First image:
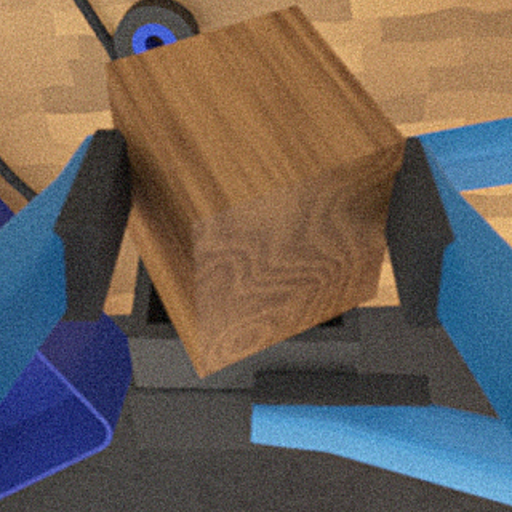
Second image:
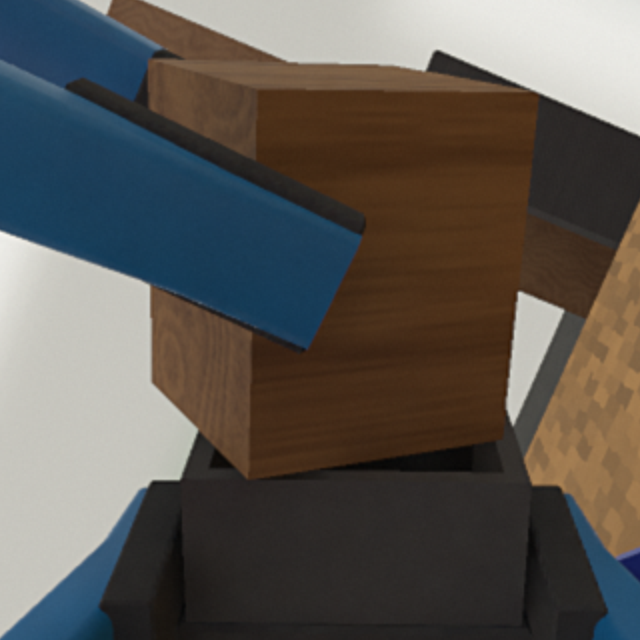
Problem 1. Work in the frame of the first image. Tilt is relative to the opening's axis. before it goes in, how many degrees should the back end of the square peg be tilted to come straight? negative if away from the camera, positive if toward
+2.2°
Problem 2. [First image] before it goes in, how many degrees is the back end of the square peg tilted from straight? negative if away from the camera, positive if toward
-2.2°
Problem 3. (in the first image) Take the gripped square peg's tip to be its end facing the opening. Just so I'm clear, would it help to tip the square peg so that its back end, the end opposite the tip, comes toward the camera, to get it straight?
Yes
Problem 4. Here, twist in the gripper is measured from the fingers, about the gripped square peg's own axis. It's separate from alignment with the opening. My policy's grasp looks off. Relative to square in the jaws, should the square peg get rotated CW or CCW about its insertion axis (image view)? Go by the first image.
CW
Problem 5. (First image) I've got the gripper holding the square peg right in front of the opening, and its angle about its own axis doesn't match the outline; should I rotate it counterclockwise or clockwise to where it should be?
Rotate it 27.9° clockwise.
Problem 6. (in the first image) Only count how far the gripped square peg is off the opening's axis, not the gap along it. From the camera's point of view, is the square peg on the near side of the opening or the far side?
The near side.
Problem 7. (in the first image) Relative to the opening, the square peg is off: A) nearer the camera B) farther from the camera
A
